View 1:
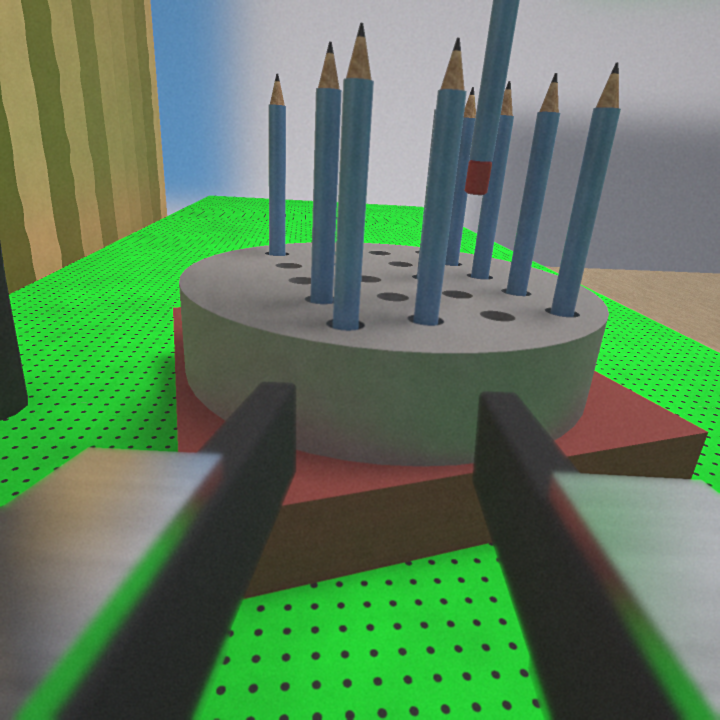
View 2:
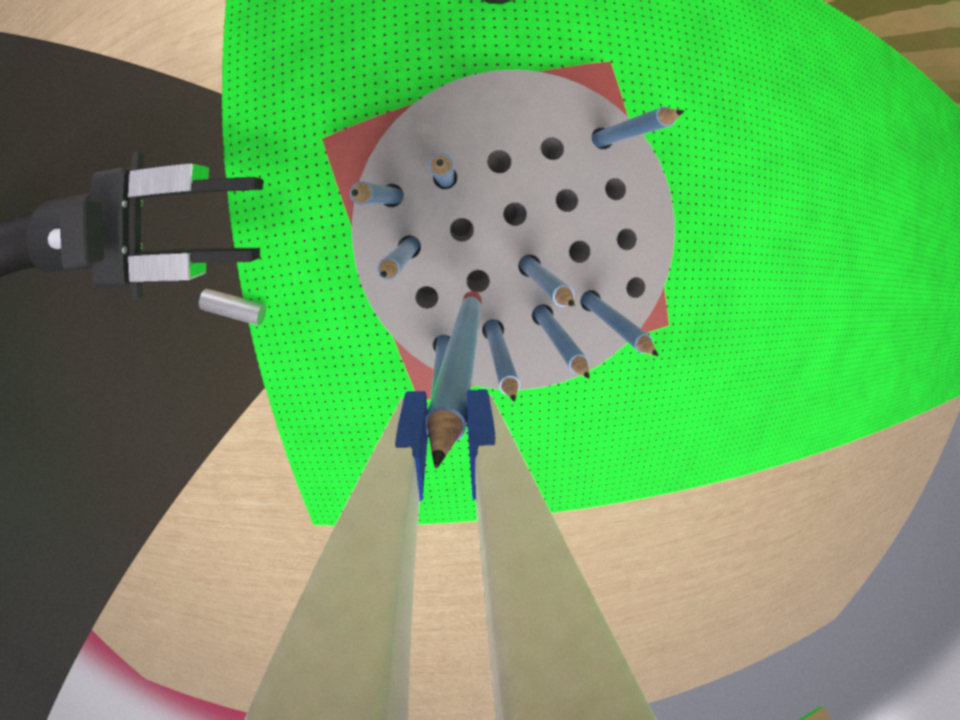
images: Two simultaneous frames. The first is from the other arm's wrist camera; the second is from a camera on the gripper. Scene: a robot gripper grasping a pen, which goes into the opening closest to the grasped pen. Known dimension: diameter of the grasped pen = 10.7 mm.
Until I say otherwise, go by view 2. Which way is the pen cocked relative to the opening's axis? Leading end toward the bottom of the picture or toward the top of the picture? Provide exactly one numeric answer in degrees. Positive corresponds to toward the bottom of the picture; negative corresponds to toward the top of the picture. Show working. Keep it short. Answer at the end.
Leading end at (472, 300)
50 mm back along its center line: (466, 326)
If it were straight, that would be at (477, 327)
The difference has a component of 0.8 px toward the top of the picture
At about 2.17 px/mm, that's 0.8 / 2.17 = 0.4 mm
Its tail end leans asin(0.4 / 50) = 0° that way
So: 0
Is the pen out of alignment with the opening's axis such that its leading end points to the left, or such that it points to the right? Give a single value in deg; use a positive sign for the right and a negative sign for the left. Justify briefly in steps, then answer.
Leading end at (472, 300)
50 mm back along its center line: (466, 326)
If it were straight, that would be at (477, 327)
The difference has a component of 11.1 px to the left
At about 2.28 px/mm, that's 11.1 / 2.28 = 4.9 mm
Its tail end leans asin(4.9 / 50) = 6° that way, so its leading end points to the right
So: +6
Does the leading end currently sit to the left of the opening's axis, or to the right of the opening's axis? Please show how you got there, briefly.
Leading end at (472, 300), opening at (478, 281)
Gap along the axis ≈ 51.1 mm
Pushed straight in, it lands at (468, 282)
Its miss has a component of 9.1 px to the left
Scale that way ≈ 1.47 px/mm
Offset = 9.1 / 1.47 = 6.2 mm
So: Left
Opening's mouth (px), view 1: (457, 294)
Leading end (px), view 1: (475, 193)
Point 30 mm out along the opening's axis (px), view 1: (465, 236)
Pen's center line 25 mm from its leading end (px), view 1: (484, 136)
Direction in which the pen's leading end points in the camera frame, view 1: [-0.06, 0.89, 0.46]
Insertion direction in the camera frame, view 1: [-0.06, 0.93, 0.37]
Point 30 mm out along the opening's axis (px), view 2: (481, 290)
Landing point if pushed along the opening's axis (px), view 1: (460, 297)
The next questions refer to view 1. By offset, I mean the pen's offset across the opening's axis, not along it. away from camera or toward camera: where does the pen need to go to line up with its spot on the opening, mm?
away from camera, 5.9 mm
